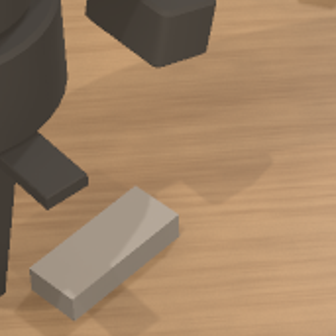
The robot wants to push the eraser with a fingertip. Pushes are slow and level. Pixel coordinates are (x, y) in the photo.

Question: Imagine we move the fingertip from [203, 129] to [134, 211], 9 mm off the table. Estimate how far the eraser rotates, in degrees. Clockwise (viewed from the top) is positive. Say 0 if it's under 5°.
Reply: 0
